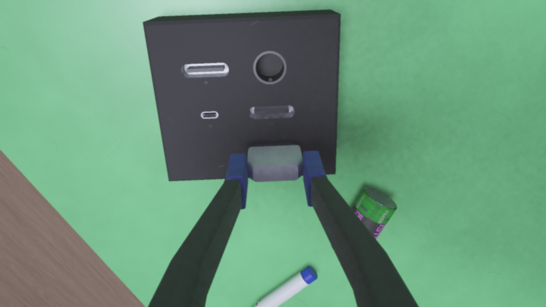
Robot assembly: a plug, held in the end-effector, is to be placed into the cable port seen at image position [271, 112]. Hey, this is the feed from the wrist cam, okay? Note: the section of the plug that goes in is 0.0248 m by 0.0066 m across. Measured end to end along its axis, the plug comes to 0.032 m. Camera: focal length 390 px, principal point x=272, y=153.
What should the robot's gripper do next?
Shift the plug 21.1 mm closer to the camera. Then guide it straight in.
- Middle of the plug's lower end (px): x=274, y=148
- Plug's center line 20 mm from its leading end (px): x=274, y=163
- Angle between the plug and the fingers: 1°
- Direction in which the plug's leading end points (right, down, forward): [-0.02, -0.41, 0.91]
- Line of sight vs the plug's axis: 23°
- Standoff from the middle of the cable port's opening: 2.6 mm
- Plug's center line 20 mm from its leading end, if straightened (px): x=274, y=163
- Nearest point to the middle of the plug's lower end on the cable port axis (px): x=271, y=113
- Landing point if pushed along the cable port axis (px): x=273, y=146
